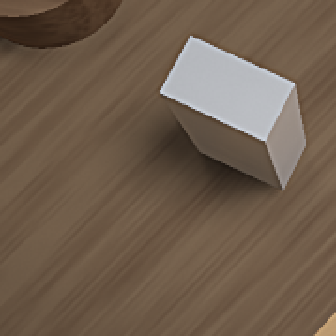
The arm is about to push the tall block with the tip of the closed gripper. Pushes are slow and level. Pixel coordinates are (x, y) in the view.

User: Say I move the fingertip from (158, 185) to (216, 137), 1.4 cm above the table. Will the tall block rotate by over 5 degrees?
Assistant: Yes
